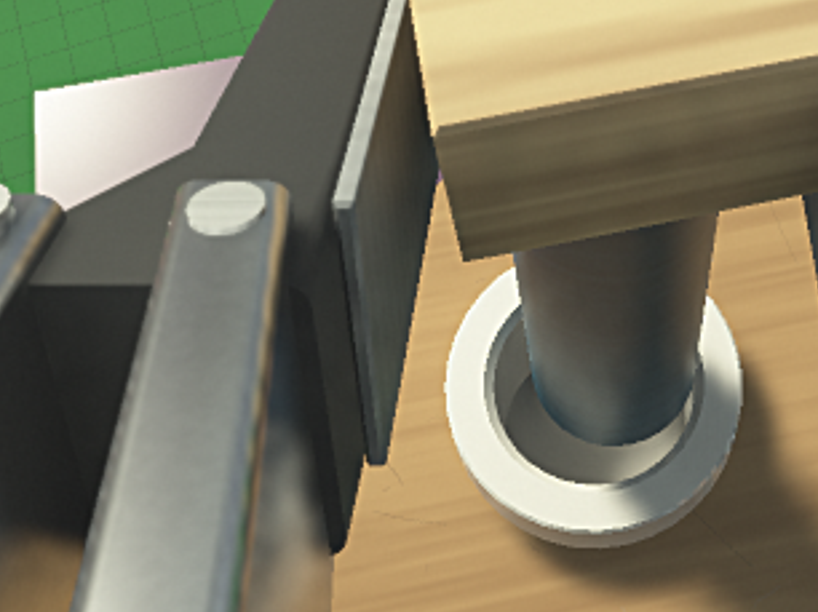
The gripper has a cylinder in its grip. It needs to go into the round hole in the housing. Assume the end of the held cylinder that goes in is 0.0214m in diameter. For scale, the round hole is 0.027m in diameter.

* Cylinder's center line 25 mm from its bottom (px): (613, 295)
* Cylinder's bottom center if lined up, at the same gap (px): (593, 369)
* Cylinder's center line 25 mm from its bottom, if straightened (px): (613, 295)
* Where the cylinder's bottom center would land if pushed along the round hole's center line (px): (613, 375)
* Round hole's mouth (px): (594, 379)
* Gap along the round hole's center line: 4 mm
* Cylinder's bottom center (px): (613, 364)
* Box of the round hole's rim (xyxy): [493, 284, 694, 482]
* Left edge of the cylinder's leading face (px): (532, 366)
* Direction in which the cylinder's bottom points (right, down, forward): [0.00, 0.51, 0.86]
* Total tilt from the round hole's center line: 0°
